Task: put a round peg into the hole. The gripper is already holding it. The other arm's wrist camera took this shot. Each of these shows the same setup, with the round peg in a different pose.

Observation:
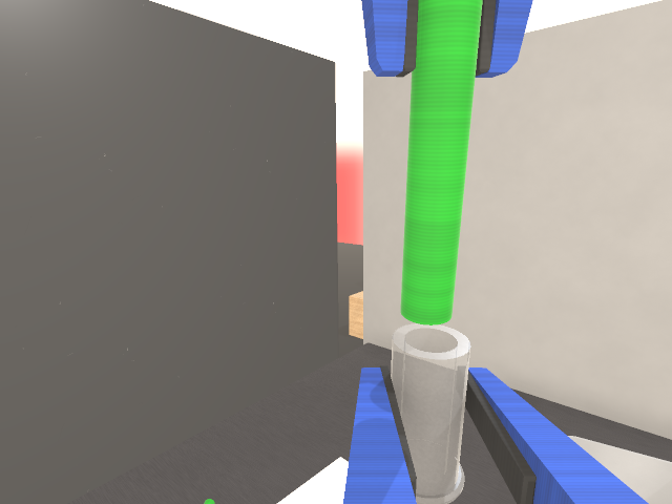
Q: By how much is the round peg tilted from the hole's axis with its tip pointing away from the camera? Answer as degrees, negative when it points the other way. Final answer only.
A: +4
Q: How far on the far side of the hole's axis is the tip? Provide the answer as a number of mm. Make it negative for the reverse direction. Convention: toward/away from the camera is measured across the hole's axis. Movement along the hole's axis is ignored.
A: -3.7
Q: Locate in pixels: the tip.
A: [425, 312]
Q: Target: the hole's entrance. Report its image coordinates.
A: [430, 339]

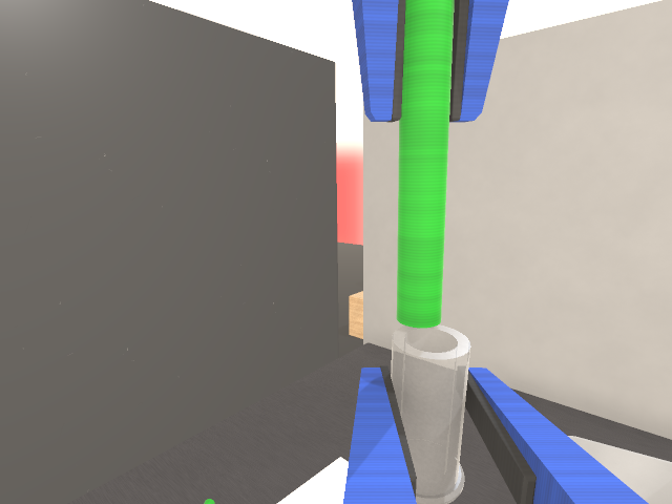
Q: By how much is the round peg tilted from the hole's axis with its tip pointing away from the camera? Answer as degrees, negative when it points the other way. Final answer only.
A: -2
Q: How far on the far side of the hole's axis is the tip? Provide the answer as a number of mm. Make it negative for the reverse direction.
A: +7.6
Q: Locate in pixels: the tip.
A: [418, 319]
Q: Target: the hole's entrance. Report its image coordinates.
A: [430, 339]

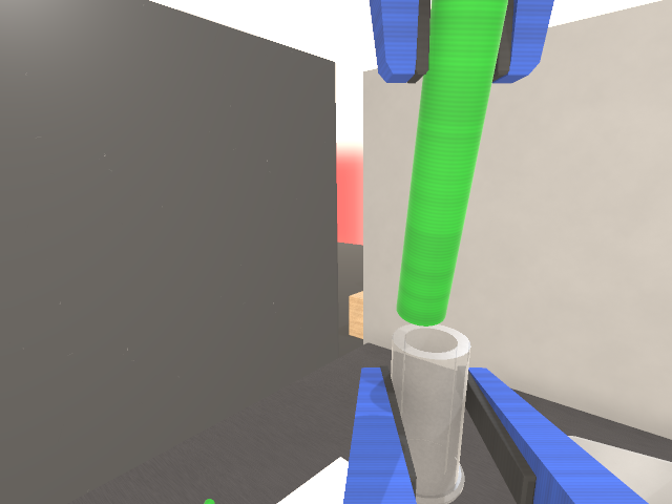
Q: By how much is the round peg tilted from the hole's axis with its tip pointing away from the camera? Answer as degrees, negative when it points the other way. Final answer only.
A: +14
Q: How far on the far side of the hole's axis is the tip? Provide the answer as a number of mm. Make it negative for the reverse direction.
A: -1.6
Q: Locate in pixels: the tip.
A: [420, 310]
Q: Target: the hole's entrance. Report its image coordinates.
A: [430, 339]

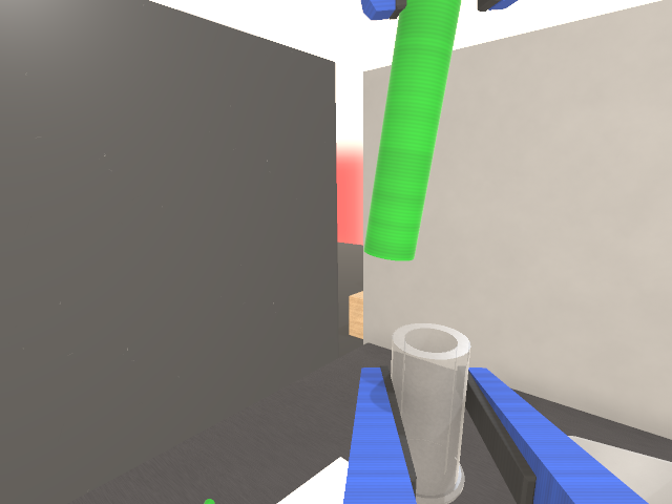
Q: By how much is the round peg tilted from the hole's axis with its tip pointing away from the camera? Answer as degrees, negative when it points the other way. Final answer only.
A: -2
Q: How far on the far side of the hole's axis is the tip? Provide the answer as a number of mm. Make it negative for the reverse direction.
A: -2.6
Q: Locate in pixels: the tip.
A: [388, 253]
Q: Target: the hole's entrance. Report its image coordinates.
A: [430, 339]

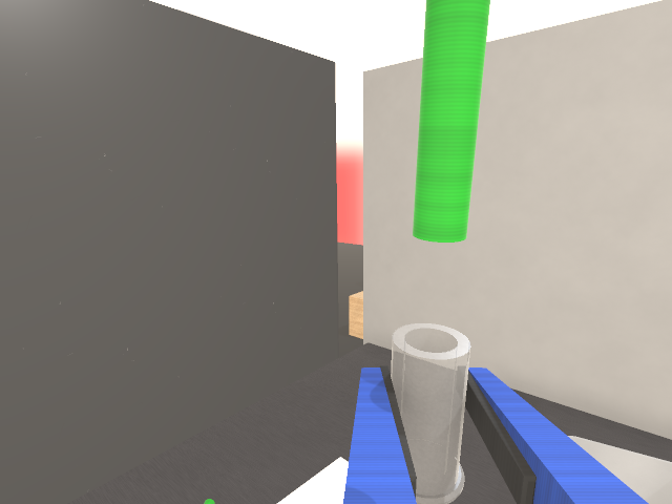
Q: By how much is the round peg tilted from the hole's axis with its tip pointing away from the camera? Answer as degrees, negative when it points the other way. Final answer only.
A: +2
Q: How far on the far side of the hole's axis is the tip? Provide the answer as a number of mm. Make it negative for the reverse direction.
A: -2.0
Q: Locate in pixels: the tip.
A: [439, 235]
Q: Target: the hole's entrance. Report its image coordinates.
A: [430, 339]

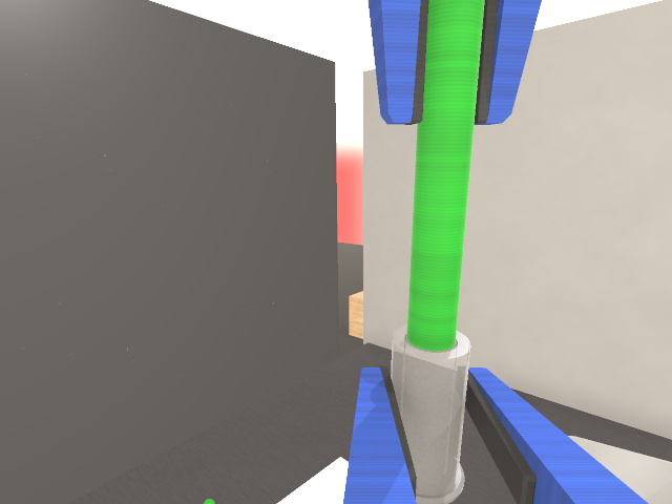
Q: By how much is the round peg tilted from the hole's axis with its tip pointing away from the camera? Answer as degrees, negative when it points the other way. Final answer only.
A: 0
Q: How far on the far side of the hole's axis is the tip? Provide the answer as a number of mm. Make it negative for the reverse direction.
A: 0.0
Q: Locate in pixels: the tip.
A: [430, 339]
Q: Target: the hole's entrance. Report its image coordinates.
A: [430, 339]

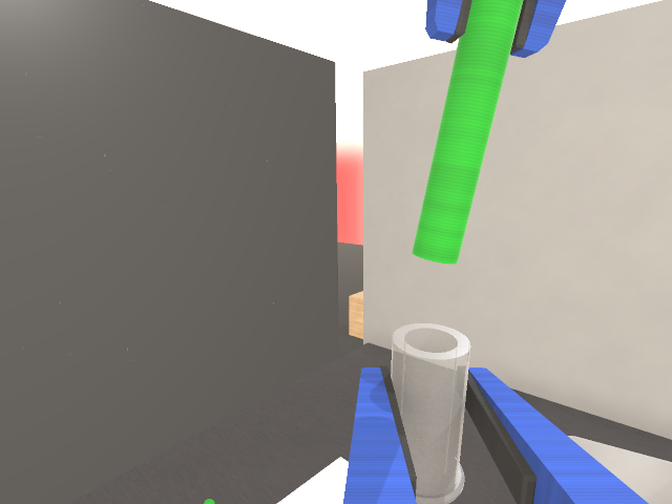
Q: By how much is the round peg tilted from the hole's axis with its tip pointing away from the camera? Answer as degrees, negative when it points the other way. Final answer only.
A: -4
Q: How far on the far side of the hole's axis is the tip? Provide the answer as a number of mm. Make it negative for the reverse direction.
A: +8.4
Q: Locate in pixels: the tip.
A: [434, 257]
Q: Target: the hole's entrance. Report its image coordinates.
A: [430, 339]
